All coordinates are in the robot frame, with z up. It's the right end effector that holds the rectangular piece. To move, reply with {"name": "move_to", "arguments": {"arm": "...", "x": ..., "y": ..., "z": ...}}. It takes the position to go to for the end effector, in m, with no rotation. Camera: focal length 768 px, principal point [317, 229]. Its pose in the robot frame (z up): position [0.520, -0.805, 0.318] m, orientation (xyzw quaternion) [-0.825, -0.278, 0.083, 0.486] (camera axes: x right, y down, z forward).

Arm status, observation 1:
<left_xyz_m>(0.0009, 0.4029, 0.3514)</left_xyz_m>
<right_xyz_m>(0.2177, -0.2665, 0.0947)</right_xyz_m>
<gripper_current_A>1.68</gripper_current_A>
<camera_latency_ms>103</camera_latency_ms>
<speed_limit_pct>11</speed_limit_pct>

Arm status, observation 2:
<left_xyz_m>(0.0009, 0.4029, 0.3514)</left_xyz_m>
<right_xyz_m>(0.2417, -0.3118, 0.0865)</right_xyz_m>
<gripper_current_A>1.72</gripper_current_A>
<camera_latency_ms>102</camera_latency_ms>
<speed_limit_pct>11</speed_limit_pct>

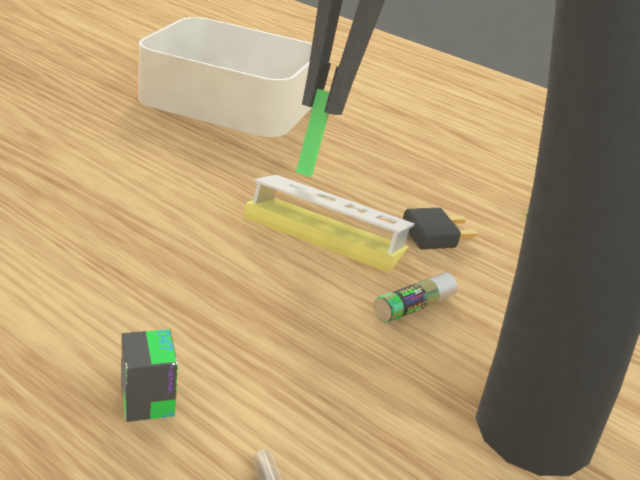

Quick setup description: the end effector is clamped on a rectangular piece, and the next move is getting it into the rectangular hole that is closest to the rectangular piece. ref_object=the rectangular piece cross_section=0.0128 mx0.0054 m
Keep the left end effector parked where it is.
{"name": "move_to", "arguments": {"arm": "left", "x": 0.0009, "y": 0.4029, "z": 0.3514}}
